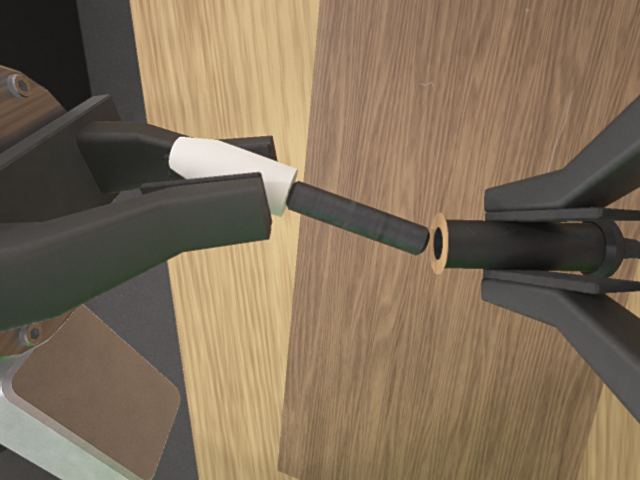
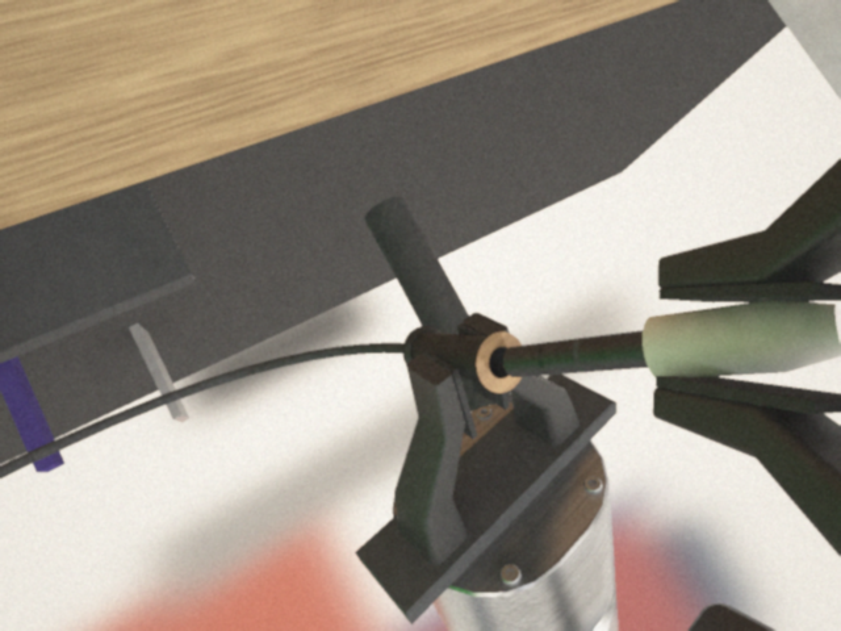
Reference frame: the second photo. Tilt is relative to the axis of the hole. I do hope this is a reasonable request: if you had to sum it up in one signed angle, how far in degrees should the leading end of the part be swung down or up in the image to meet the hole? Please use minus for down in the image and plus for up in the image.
+12°
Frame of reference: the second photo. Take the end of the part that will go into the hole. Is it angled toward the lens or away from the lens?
Toward the lens
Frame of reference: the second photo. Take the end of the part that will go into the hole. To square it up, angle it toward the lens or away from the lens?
Away from the lens
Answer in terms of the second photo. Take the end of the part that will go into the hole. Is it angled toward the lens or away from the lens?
Toward the lens
